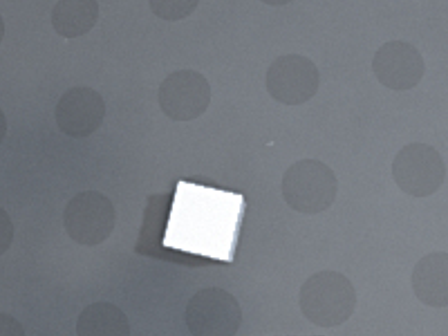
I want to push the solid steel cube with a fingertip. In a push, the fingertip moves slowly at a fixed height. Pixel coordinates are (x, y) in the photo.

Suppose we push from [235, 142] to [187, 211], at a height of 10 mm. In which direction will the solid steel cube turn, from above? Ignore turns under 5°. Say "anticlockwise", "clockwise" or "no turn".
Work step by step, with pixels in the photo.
In the photo, it goes mostly down.
The center of mass is at [206, 223].
The push's line passes left of the center of mass.
Pushing down, left of the center of mass, turns it counterclockwise.
Answer: anticlockwise
